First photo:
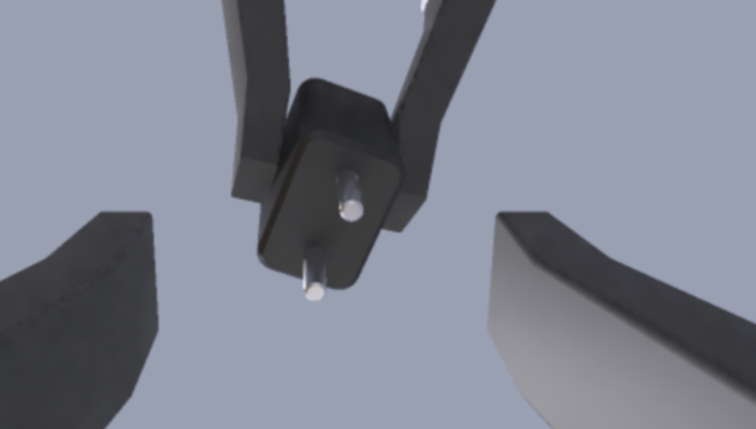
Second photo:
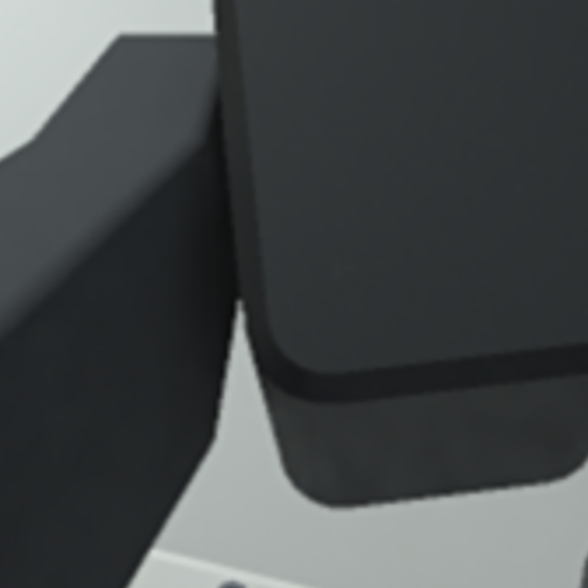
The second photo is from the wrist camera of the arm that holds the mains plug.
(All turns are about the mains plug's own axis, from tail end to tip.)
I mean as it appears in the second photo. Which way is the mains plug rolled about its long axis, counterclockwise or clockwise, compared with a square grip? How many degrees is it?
Counterclockwise, 7.0°

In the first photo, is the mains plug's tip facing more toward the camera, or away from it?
Toward

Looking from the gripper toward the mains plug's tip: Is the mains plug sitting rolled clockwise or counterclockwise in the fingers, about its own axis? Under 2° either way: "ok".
Counterclockwise
